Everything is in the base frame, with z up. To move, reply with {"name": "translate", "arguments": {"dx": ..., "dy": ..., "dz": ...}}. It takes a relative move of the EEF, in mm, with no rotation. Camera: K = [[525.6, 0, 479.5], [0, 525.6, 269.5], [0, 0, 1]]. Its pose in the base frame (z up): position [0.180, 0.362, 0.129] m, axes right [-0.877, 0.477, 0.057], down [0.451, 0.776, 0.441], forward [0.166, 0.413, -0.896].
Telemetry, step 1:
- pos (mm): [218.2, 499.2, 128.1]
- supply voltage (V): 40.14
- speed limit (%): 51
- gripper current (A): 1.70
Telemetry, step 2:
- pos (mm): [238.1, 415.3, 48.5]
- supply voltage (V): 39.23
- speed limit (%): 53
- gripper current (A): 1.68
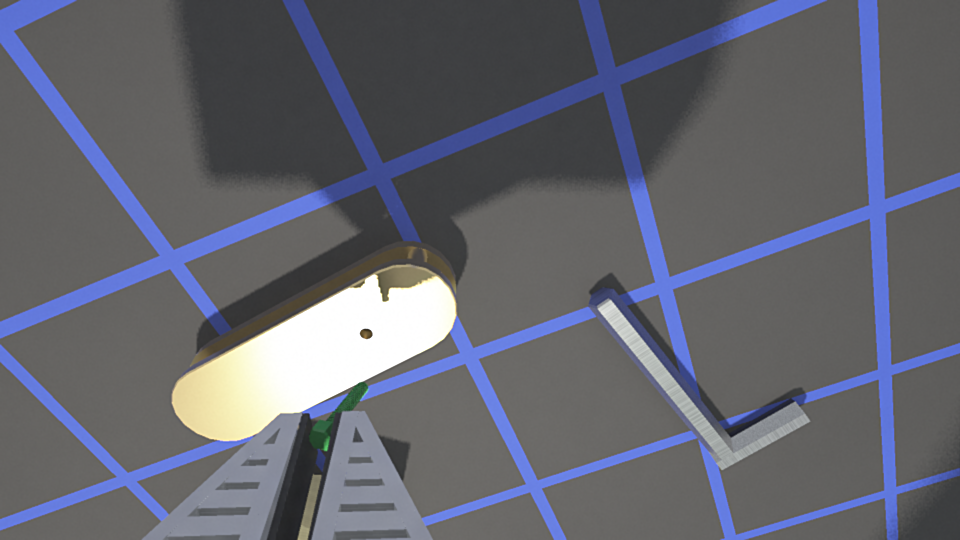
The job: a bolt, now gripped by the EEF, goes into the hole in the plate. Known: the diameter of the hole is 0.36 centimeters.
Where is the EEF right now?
[238.1, 415.3, 48.5]
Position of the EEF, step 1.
[218.2, 499.2, 128.1]
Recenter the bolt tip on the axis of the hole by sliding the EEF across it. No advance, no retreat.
{"name": "translate", "arguments": {"dx": 0.5, "dy": -2.4, "dz": 0.0}}
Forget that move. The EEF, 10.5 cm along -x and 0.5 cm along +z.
{"name": "translate", "arguments": {"dx": -105.0, "dy": 0.0, "dz": 5.0}}
